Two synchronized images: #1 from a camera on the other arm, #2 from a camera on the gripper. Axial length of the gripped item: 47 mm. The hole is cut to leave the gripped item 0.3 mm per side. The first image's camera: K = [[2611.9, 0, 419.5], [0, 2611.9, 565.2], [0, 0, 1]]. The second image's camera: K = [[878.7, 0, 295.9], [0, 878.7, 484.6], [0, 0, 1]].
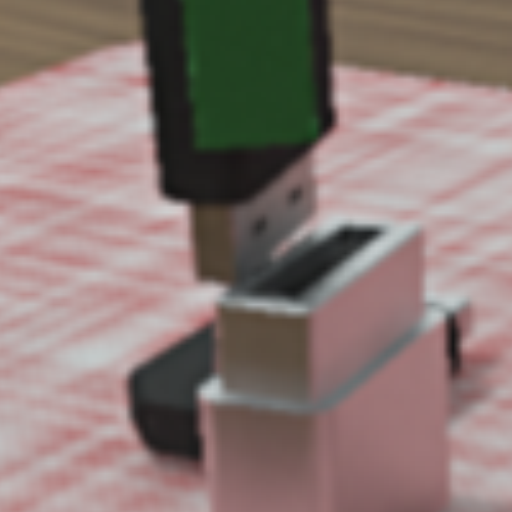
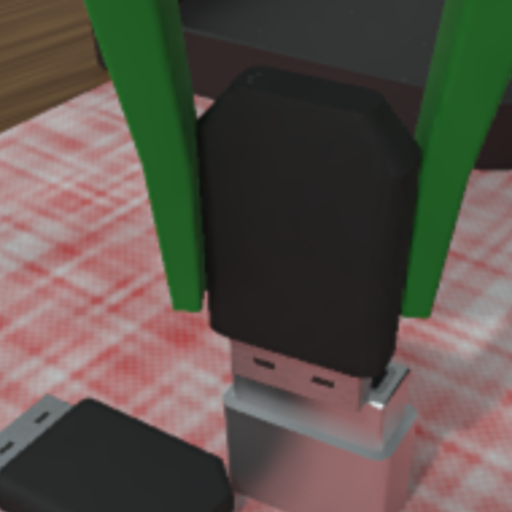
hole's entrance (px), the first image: (321, 259)
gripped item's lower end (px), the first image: (258, 248)
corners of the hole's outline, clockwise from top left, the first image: (246, 292), (343, 223), (393, 228), (298, 298)
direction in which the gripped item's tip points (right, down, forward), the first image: [0.05, 0.89, 0.46]
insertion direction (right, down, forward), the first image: [0.03, 0.90, 0.43]
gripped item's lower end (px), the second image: (299, 383)
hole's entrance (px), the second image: (319, 359)
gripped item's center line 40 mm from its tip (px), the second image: (306, 143)
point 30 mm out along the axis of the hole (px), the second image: (322, 191)
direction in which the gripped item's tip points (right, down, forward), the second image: [-0.02, 0.66, 0.75]
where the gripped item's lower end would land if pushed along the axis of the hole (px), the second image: (299, 385)
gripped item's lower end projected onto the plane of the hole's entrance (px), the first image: (258, 252)
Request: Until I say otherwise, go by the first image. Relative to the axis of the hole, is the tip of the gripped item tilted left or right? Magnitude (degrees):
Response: right, 1°
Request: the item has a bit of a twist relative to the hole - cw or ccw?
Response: ccw
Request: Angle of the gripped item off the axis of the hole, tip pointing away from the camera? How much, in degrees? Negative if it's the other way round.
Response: 1
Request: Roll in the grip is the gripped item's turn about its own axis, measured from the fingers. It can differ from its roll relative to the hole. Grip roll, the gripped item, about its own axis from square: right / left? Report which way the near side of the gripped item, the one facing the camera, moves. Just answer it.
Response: left
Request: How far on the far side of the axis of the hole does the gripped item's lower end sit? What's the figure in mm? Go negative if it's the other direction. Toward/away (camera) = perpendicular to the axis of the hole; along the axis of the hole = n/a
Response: 3.2
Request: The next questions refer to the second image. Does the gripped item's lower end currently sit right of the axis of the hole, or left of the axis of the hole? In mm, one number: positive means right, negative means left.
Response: -3.2
